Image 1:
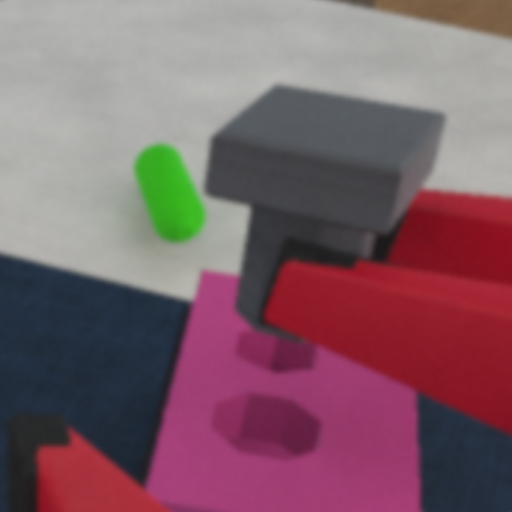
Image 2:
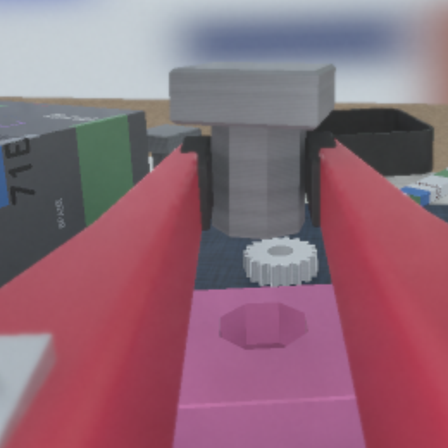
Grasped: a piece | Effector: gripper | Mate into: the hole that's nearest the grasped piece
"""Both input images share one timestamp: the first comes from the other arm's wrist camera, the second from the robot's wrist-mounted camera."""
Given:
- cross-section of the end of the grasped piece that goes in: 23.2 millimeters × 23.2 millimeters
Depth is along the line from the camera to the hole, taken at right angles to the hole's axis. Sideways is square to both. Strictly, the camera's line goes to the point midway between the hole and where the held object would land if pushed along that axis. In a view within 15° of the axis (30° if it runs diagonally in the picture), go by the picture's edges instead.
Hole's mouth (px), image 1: (266, 425)
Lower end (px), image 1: (294, 313)
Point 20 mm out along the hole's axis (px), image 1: (284, 352)
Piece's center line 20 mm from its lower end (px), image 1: (311, 227)
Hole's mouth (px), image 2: (263, 324)
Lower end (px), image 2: (258, 223)
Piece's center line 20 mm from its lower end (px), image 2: (259, 150)
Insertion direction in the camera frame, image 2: [0.03, 0.98, 0.21]
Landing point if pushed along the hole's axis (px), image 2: (262, 324)
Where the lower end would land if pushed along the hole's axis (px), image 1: (267, 425)
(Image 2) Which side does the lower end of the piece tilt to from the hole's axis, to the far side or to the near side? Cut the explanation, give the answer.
Near side
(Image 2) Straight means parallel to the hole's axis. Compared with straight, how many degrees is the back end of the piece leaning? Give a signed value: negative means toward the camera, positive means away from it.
+1.9°
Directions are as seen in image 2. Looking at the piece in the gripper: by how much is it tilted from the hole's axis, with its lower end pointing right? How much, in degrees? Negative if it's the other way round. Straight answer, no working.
-2.3
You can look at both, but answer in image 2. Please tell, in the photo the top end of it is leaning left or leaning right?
right
